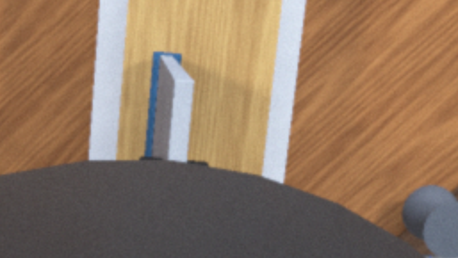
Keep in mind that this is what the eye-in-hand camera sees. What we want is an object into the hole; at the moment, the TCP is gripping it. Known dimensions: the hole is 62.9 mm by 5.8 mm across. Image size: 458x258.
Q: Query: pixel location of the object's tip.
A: (159, 135)

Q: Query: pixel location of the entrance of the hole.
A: (160, 137)

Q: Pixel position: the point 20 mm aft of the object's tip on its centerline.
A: (161, 144)

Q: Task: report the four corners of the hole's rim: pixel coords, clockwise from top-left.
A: (159, 59), (174, 60), (160, 212), (146, 211)

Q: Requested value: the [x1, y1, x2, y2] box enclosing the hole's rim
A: [146, 59, 174, 212]

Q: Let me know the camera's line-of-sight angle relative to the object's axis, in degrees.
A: 10

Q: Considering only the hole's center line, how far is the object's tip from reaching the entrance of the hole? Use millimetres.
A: Unclear when looking along the axis: about 0 to 21 mm. A side view would help.

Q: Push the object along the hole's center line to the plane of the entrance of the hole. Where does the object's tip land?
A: (160, 130)

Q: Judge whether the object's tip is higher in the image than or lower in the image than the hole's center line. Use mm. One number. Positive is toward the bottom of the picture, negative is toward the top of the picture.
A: -3

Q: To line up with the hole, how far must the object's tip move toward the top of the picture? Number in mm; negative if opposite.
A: -3

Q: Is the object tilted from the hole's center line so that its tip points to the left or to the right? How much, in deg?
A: 4° left

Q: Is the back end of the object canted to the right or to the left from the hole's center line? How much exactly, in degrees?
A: 4° right

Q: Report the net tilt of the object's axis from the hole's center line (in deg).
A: 4
